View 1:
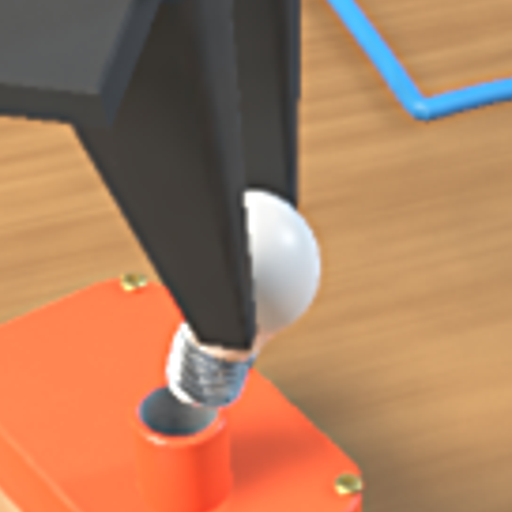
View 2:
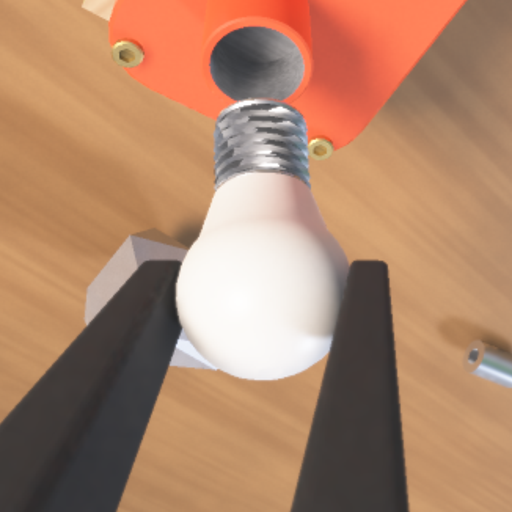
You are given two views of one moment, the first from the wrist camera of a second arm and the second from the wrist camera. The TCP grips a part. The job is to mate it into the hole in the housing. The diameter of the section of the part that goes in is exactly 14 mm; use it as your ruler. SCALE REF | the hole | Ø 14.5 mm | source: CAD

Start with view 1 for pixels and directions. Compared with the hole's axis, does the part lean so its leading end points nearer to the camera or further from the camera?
further
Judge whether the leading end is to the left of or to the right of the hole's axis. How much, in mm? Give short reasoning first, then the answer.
Leading end at (203, 381), hole at (178, 410)
Gap along the axis ≈ 8.3 mm
Pushed straight in, it lands at (205, 416)
Its miss has a component of 26.8 px to the right
Scale that way ≈ 5.62 px/mm
Offset = 26.8 / 5.62 = 4.8 mm
So: right, 4.8 mm
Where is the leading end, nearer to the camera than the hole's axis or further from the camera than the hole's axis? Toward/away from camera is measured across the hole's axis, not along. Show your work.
View 1: leading end at (203, 381), hole at (178, 410)
View 2: leading end at (260, 123), hole at (257, 67)
Let g be the gap along the axis, d the offset away from view 1's camera, and s the offset to the right in view 1
s ≈ 4.8 mm
In view 1 it looks 4.8 mm out along the axis: 0.73 g + 0.68 d - 0.01 s = 4.8
In view 2 it looks 8.6 mm out along the axis: 0.5 g - 0.43 d + 0.75 s = 8.6
Solving: g = 8.4 mm, d = -1.9 mm
So: nearer
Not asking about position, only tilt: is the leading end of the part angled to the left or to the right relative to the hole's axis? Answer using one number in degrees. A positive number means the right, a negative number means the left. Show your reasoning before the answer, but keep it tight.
Leading end at (203, 381)
30 mm back along its center line: (249, 260)
If it were straight, that would be at (193, 241)
The difference has a component of 54.6 px to the right
At about 6.2 px/mm, that's 54.6 / 6.2 = 8.8 mm
Its back end leans asin(8.8 / 30) = 17° that way, so its leading end points to the left
So: -17
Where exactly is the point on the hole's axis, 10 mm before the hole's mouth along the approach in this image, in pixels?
(174, 368)
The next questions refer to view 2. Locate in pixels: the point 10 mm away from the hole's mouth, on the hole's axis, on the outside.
(256, 101)
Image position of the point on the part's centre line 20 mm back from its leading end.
(265, 235)
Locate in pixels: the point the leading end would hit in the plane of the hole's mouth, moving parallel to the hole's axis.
(261, 95)
